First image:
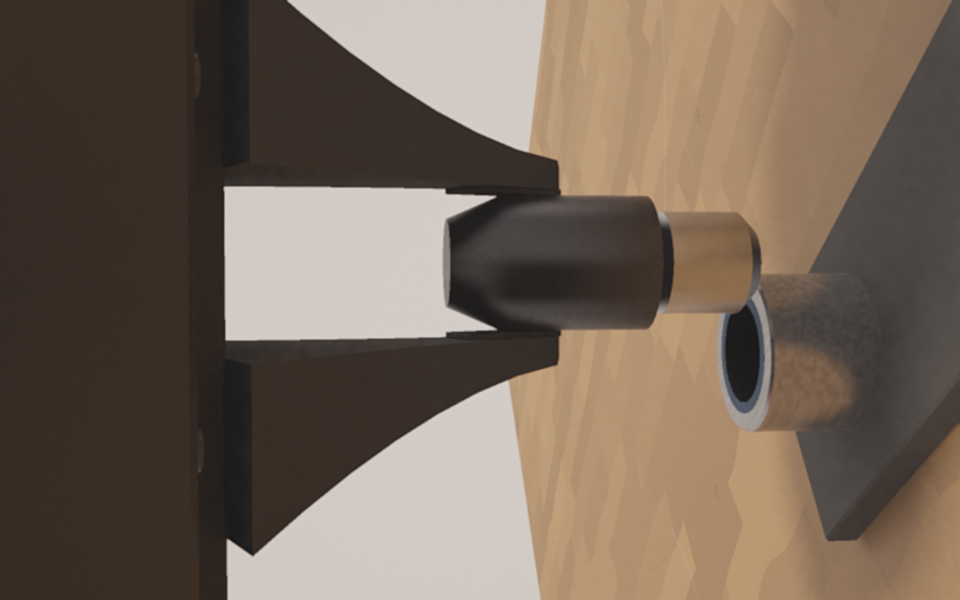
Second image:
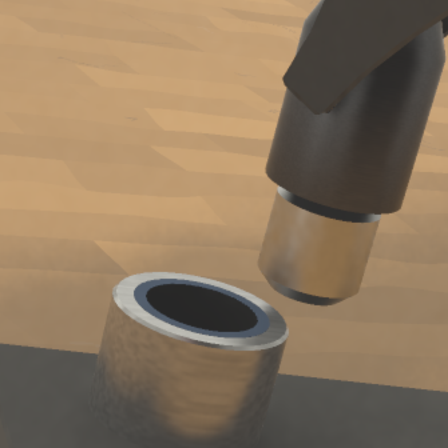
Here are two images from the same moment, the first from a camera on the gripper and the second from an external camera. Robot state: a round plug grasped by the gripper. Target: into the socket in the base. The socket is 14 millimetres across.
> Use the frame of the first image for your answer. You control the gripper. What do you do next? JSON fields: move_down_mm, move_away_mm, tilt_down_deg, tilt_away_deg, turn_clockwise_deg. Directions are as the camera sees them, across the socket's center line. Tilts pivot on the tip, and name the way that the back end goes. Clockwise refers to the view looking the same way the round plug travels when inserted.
{"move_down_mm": 12.1, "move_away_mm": 8.9, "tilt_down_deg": 0, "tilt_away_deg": 0, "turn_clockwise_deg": 0}
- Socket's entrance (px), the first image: [741, 352]
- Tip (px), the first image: [748, 262]
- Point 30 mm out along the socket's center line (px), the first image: [528, 354]
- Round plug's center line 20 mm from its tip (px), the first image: [598, 262]
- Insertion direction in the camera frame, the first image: [0.99, 0.00, 0.11]
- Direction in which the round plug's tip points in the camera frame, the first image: [0.99, 0.00, 0.11]
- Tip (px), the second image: [304, 290]
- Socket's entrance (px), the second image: [202, 307]
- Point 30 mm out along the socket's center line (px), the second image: [261, 70]
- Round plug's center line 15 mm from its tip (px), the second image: [335, 179]
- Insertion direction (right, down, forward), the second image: [-0.24, 0.89, 0.39]
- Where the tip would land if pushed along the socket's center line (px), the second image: [300, 305]
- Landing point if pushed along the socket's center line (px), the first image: [764, 262]
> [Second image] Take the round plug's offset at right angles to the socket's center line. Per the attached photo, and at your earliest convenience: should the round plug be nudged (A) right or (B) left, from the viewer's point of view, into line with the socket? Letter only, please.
B
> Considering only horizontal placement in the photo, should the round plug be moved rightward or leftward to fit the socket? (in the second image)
It should be moved leftward.
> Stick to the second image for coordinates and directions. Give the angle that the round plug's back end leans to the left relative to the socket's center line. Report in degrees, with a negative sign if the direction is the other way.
0
